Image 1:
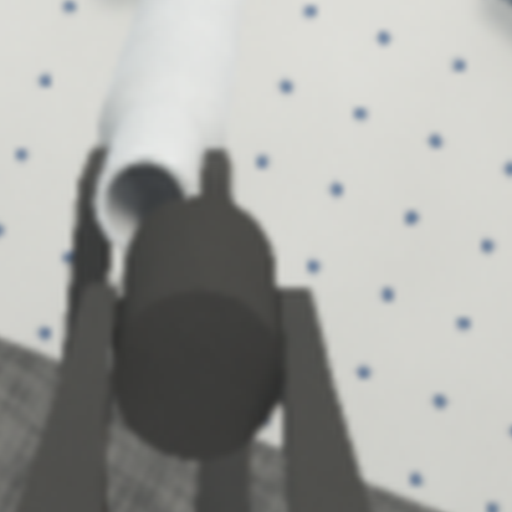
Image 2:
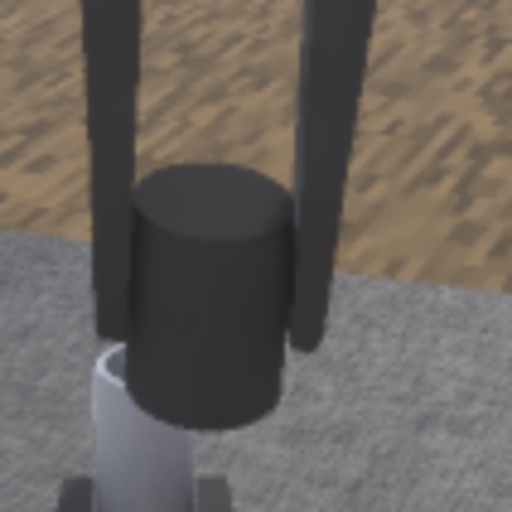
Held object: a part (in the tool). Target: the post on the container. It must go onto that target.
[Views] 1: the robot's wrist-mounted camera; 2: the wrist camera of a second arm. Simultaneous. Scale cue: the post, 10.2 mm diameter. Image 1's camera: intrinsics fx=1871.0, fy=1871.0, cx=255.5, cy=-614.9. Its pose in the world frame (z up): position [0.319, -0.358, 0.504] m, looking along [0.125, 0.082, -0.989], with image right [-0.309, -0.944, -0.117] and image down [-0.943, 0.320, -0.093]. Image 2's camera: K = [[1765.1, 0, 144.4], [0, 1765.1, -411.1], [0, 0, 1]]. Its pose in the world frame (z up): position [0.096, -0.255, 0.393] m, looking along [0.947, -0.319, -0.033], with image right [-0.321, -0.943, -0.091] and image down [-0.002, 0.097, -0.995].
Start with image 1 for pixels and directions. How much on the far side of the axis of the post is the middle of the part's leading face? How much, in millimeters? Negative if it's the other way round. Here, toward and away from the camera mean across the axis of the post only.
5.0
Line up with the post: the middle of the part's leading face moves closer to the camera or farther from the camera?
closer
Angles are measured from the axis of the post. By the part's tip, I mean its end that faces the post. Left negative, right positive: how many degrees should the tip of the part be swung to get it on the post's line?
4°
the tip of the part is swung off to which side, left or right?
left
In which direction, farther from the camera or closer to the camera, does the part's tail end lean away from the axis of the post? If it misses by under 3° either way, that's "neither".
farther
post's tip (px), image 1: (144,203)
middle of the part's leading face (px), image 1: (199,270)
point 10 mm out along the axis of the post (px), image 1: (136,239)
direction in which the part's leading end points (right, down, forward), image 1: [-0.02, -0.02, 1.00]
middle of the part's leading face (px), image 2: (202,385)
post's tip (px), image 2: (144,364)
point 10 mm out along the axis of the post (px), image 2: (144,268)
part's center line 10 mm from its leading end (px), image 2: (208,290)
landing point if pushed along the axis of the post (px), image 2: (202,394)
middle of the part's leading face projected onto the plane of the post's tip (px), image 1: (200,266)
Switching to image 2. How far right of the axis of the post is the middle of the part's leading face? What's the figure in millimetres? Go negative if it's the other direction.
5.8
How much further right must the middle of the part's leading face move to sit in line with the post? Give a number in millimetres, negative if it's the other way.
-5.8
